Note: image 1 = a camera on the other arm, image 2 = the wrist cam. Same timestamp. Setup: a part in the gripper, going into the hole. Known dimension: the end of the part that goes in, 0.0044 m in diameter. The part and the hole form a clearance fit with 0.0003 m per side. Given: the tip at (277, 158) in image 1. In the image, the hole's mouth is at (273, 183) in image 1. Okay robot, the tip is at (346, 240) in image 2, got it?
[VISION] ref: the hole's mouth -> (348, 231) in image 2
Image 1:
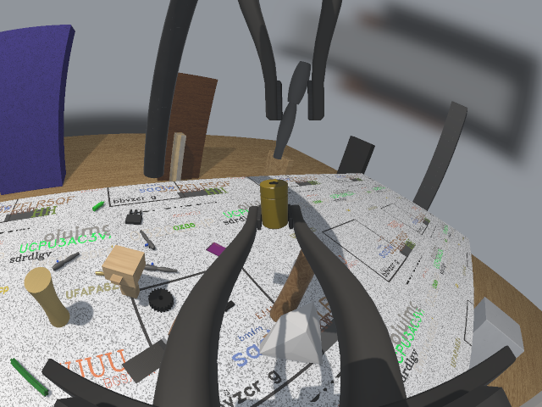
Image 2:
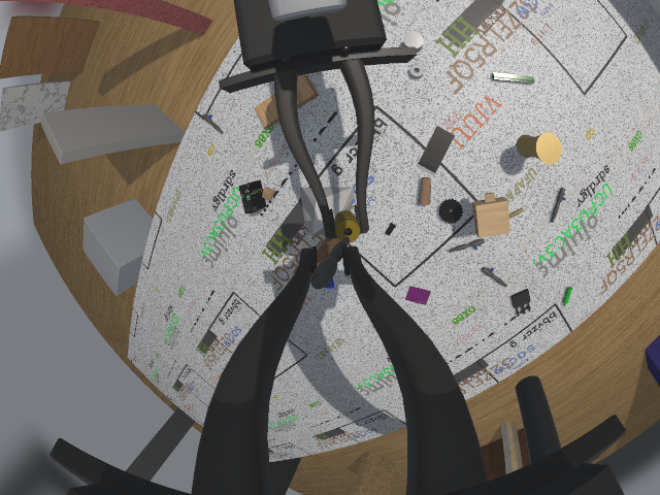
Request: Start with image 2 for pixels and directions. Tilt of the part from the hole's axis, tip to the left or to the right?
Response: right
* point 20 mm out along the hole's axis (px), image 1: (272, 144)
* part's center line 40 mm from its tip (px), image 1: (299, 81)
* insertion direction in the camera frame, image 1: [0.04, 0.92, 0.40]
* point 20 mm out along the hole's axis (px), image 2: (351, 244)
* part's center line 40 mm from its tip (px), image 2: (324, 272)
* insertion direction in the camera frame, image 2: [-0.02, -0.38, 0.92]
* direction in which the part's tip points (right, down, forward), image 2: [0.28, -0.37, 0.88]
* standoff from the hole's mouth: 13.3 mm
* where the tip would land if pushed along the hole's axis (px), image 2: (344, 232)
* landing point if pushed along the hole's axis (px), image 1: (277, 183)

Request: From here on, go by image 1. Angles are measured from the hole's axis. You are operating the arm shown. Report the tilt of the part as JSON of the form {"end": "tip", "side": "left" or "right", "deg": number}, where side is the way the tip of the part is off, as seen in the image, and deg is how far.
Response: {"end": "tip", "side": "left", "deg": 17}

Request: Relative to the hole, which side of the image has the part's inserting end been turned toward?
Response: Left
